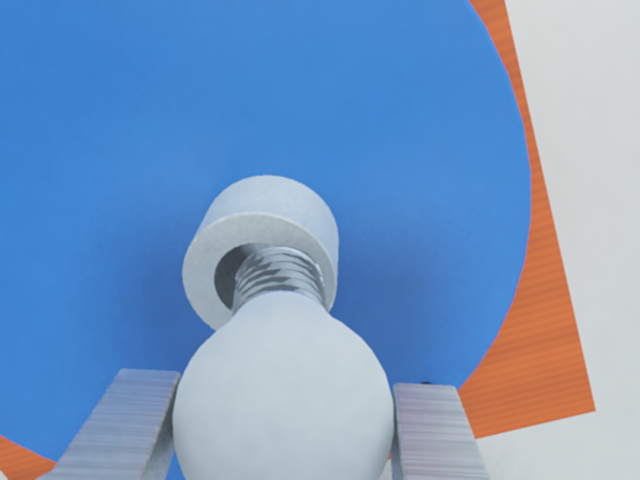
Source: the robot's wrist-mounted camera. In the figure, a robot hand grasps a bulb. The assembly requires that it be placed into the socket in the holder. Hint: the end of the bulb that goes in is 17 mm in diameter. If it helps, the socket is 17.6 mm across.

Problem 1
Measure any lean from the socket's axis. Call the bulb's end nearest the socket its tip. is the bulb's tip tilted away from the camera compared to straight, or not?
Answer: yes
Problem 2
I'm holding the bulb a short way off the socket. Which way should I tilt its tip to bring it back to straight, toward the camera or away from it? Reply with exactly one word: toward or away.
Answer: toward
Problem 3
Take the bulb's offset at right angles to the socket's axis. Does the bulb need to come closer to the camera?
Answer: No.
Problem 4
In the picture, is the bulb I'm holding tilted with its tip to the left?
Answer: Yes
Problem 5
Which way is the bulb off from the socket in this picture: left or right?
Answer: right
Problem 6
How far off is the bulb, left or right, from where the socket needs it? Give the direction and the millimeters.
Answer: 4 mm right
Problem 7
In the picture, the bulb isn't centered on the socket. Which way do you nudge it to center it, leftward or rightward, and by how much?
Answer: Leftward, 4 mm
